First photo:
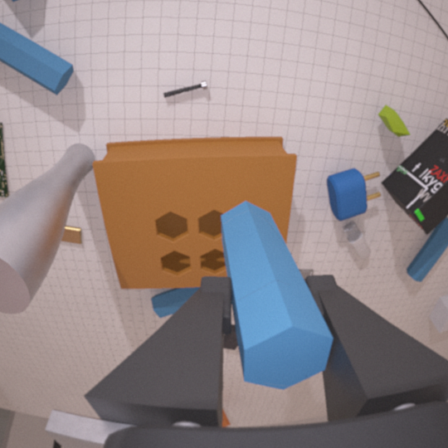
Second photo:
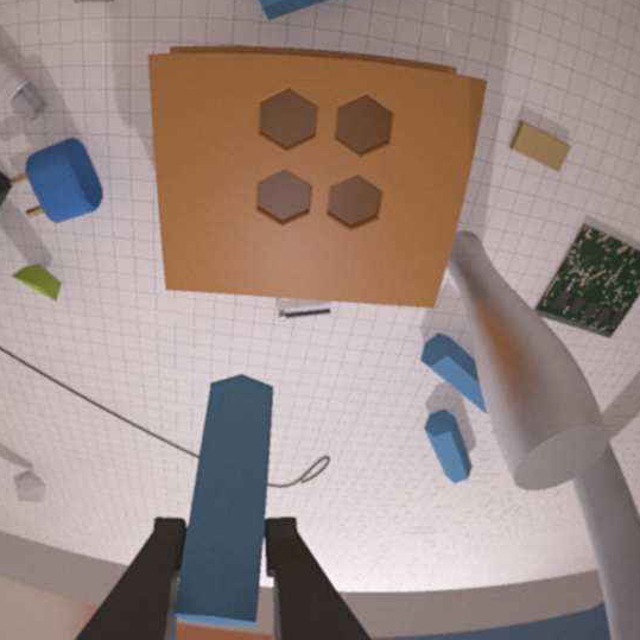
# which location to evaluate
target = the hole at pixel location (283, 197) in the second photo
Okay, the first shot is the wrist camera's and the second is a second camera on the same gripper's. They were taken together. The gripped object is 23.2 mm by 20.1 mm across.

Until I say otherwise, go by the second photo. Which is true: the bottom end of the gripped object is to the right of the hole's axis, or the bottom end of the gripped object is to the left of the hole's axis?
left

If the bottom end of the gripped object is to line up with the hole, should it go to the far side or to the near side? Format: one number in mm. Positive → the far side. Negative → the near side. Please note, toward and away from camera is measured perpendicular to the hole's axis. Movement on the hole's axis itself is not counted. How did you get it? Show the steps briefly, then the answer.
The second photo: leading end at (242, 394), hole at (283, 197)
The first photo: leading end at (245, 226), hole at (214, 225)
Let g be the gap along the axis, d the offset away from the second photo's camera, and s the offset to the right in the second photo
s ≈ -8.3 mm
In the second photo it looks 62.9 mm out along the axis: 0.39 g + 0.92 d + 0.05 s = 62.9
In the first photo it looks 1.9 mm out along the axis: 0.56 g - 0.83 d - 0.09 s = 1.9
Solving: g = 63.9 mm, d = 41.7 mm
Final answer: -41.7

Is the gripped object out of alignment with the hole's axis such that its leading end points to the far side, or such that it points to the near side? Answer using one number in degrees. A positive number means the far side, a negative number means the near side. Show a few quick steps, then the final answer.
Leading end at (242, 394)
50 mm back along its center line: (225, 543)
If it were straight, that would be at (222, 534)
The difference has a component of 10.5 px to the far side
At about 1.47 px/mm, that's 10.5 / 1.47 = 7.1 mm
Its tail end leans asin(7.1 / 50) = 8° that way, so its leading end points to the near side
Final answer: -8

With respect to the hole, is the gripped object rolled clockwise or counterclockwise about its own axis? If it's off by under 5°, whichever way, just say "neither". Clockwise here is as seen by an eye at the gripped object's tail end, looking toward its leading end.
neither

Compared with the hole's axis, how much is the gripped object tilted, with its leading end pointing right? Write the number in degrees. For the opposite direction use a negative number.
-1

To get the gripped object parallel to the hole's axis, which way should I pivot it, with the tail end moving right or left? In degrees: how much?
1° left

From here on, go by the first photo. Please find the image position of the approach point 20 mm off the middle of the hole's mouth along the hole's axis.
(216, 244)

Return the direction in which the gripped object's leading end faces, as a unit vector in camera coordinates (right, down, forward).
[-0.10, -0.38, 0.92]

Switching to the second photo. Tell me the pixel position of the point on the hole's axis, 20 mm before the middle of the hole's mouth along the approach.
(283, 220)

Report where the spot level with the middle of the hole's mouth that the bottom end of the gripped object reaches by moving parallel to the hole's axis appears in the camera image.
(256, 284)

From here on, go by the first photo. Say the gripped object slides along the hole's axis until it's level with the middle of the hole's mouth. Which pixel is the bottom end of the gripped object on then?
(229, 166)
